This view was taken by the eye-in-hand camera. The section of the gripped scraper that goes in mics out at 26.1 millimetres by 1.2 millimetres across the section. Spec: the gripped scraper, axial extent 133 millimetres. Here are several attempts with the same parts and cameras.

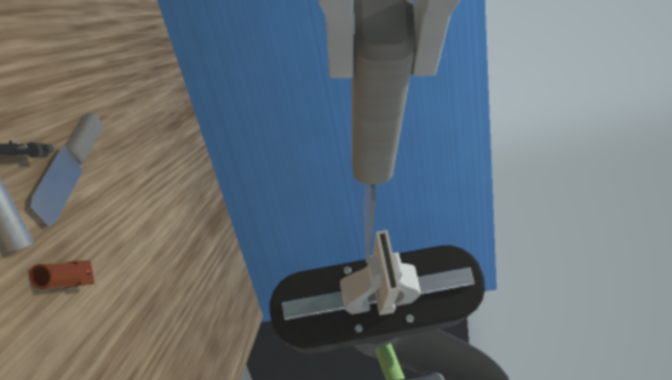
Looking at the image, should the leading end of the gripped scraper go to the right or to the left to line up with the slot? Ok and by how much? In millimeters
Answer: Right, 12.1 mm

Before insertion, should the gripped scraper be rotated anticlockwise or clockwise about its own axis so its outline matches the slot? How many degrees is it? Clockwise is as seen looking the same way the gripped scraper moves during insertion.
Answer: Anticlockwise, 9 degrees

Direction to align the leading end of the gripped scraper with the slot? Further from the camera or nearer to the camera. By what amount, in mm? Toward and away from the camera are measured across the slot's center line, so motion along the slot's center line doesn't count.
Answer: Nearer, 4.4 mm

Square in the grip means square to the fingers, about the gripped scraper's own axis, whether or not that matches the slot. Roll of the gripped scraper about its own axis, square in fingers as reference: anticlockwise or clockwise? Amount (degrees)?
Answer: 0 degrees

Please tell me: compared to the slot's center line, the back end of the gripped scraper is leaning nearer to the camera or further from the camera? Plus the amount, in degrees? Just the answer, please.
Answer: Further, 2 degrees

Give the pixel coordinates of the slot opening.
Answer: (388, 260)

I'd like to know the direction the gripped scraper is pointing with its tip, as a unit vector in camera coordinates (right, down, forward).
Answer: [-0.01, 0.24, 0.97]

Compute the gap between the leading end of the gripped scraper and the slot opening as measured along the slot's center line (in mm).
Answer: 10.3 mm

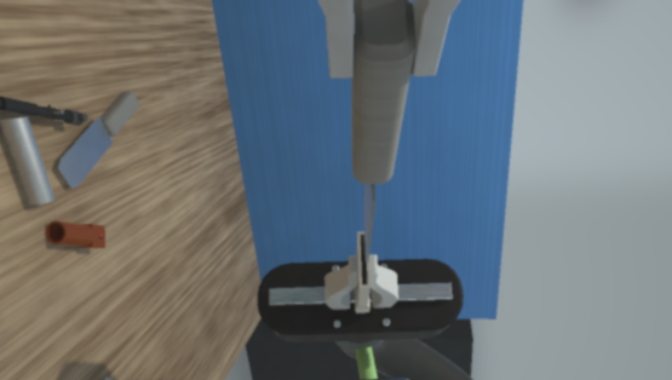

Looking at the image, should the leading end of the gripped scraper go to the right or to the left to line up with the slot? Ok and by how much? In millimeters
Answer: 0.0 mm

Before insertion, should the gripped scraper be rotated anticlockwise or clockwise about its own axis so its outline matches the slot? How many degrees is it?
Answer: 0 degrees

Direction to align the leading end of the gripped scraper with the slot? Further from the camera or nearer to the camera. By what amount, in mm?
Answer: 0.0 mm

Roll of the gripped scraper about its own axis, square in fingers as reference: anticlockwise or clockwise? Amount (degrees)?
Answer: 0 degrees

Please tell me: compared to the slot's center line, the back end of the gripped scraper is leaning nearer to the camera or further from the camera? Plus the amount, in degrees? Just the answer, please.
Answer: 0 degrees

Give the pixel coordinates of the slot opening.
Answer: (363, 259)

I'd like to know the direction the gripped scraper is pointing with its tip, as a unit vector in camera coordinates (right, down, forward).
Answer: [-0.01, 0.24, 0.97]

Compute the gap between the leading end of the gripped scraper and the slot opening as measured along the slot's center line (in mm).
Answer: 28.2 mm

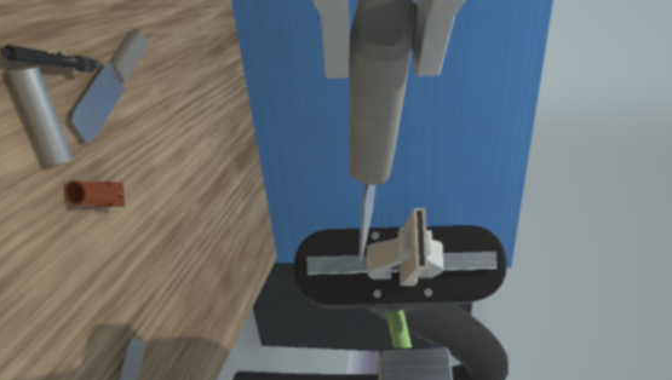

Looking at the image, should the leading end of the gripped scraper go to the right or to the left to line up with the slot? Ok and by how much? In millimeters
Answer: Right, 27.9 mm

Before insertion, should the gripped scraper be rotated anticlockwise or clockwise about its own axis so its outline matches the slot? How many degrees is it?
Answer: Anticlockwise, 14 degrees

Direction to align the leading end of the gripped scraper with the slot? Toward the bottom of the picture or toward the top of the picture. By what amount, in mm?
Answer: Up, 4.2 mm

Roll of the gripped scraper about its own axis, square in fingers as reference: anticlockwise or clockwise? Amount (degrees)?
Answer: Clockwise, 14 degrees

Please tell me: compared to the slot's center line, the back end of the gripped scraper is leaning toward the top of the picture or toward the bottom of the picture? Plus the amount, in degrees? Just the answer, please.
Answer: Up, 8 degrees

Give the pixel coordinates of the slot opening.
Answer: (420, 238)

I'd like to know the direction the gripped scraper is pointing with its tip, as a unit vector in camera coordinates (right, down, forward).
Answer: [-0.01, 0.24, 0.97]

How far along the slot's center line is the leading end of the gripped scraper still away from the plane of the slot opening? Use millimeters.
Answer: Can't tell exactly from nearly end-on: roughly 10 to 35 mm. A side view would help.

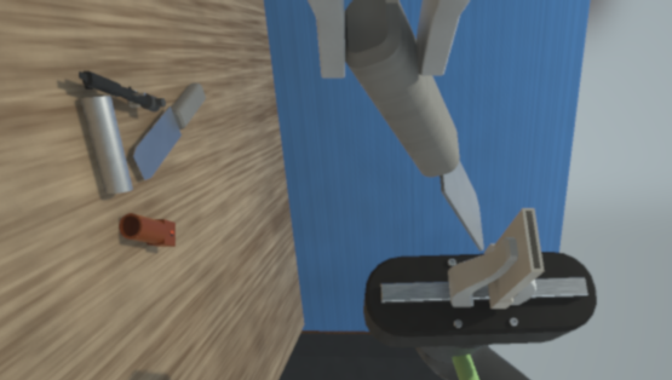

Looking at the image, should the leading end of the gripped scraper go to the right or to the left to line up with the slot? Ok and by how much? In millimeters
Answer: Right, 23.2 mm

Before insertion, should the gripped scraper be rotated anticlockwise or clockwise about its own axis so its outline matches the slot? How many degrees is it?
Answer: 0 degrees

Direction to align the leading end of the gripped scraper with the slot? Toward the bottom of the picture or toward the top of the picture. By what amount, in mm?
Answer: Down, 4.8 mm

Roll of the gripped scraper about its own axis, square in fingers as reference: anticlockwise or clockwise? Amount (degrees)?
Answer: Anticlockwise, 1 degree

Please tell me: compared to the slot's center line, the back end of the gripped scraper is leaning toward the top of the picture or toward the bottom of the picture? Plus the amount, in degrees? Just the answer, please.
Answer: Down, 4 degrees

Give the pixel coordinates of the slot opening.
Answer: (532, 239)

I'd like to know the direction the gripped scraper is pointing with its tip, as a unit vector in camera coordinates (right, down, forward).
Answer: [0.40, 0.20, 0.89]

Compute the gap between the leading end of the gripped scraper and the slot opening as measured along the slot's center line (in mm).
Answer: 1.2 mm

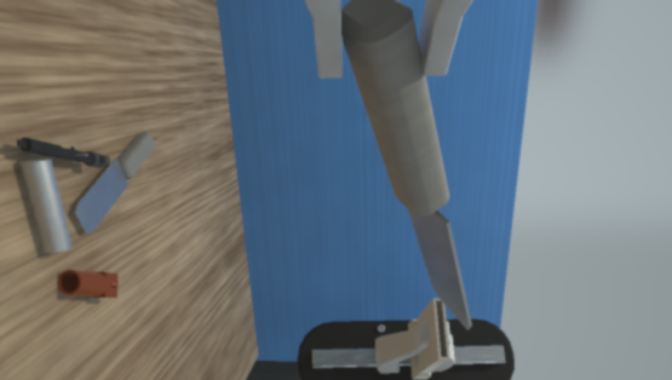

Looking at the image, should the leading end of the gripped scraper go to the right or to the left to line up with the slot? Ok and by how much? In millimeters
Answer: Right, 2.3 mm

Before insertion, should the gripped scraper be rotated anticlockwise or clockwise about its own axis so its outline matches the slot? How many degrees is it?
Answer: Clockwise, 30 degrees

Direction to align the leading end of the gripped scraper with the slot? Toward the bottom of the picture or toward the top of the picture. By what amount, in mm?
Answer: Up, 0.6 mm

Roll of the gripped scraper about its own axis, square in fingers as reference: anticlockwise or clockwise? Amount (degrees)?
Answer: Anticlockwise, 28 degrees

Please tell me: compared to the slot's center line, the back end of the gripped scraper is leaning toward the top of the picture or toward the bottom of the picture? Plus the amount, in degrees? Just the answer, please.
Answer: Up, 13 degrees

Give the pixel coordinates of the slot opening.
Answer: (441, 328)

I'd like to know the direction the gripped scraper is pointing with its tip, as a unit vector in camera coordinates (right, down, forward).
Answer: [0.29, 0.51, 0.81]

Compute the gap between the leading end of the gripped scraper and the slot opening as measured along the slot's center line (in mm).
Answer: 29.6 mm
